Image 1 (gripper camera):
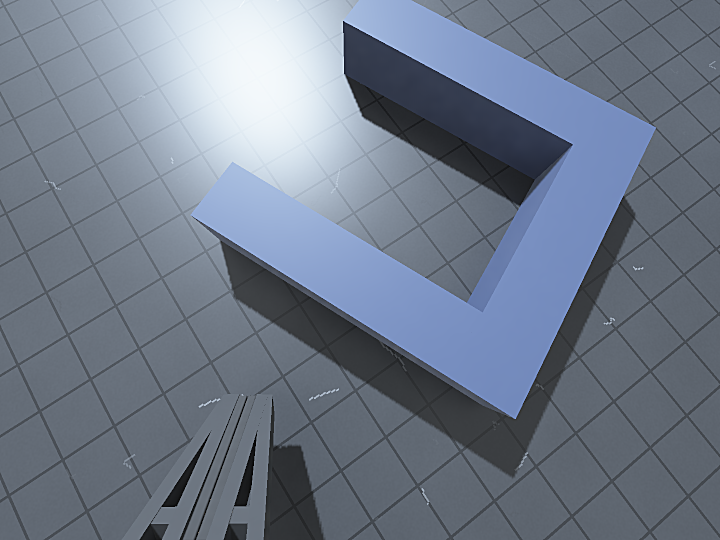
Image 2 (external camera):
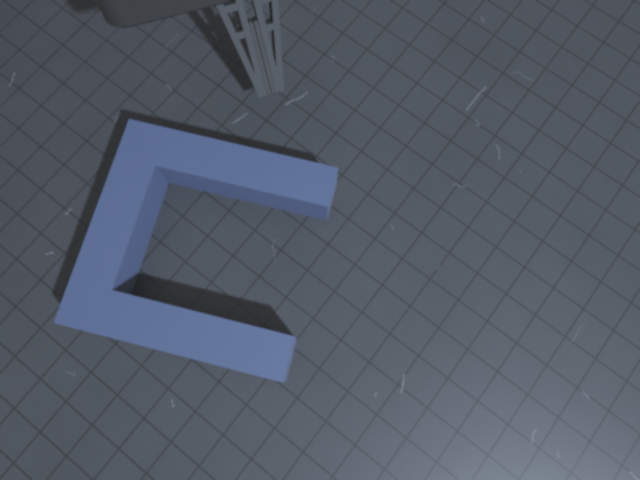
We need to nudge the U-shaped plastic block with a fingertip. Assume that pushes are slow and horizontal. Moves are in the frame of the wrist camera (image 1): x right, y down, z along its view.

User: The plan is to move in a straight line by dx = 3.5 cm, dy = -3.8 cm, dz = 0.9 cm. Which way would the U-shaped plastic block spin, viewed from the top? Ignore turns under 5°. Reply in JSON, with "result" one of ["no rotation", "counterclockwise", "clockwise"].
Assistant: {"result": "no rotation"}
